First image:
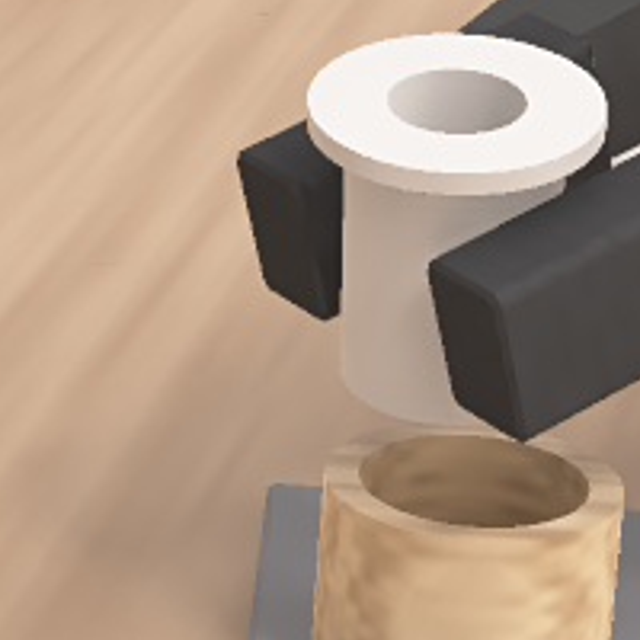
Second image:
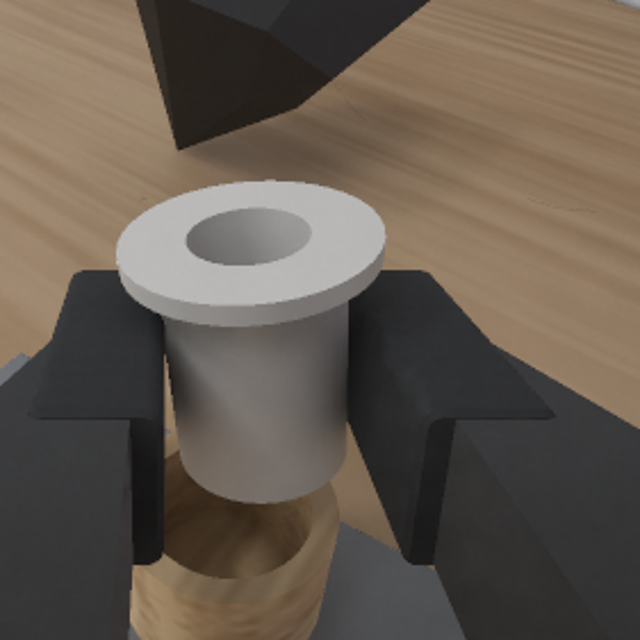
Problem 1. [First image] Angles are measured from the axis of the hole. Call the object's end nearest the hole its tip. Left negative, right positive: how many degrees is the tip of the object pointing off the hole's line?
2°

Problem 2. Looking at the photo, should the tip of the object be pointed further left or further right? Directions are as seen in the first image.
It should be pointed further left.

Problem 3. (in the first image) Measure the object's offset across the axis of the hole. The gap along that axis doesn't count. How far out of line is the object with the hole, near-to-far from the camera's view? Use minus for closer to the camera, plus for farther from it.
+2 mm

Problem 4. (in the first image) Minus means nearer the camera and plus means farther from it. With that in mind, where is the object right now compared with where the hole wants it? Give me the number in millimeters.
+2 mm

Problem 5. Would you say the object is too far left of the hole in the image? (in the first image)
Yes

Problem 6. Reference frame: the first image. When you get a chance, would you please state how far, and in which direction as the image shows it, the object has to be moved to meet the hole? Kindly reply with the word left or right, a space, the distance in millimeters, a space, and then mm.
right 3 mm

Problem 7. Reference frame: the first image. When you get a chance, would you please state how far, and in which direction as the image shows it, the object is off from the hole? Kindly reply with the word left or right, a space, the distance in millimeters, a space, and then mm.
left 3 mm

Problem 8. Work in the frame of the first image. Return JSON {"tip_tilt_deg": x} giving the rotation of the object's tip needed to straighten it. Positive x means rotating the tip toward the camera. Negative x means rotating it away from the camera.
{"tip_tilt_deg": 10}

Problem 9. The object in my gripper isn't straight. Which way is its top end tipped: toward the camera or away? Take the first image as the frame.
Toward the camera.
